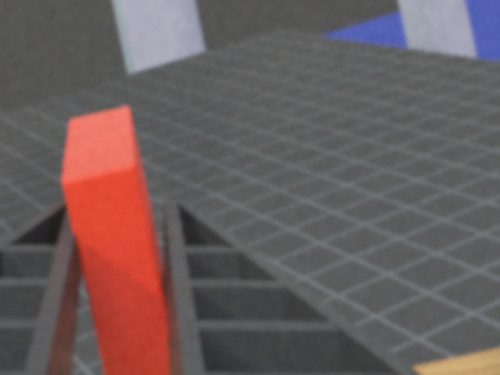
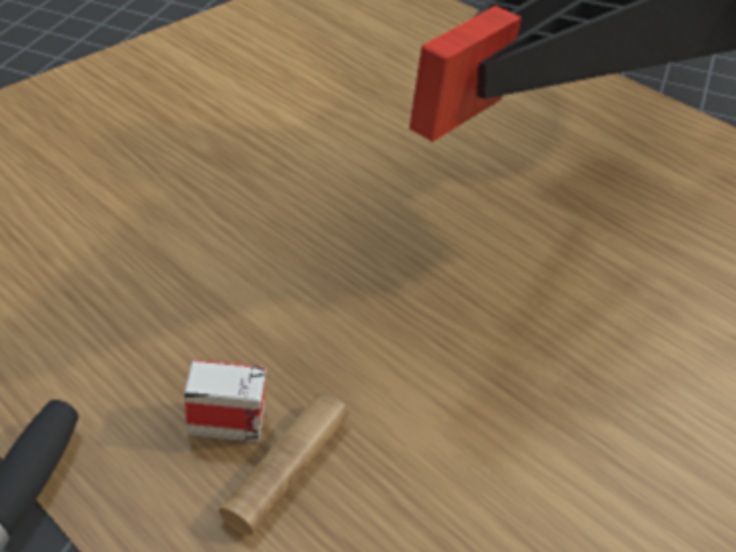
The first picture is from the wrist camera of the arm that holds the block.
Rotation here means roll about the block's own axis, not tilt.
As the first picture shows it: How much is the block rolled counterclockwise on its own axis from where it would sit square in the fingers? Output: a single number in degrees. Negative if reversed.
13

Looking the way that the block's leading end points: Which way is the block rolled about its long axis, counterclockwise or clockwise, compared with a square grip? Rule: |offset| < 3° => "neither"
counterclockwise

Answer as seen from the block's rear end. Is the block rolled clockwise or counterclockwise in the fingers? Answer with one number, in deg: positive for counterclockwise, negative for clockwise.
13
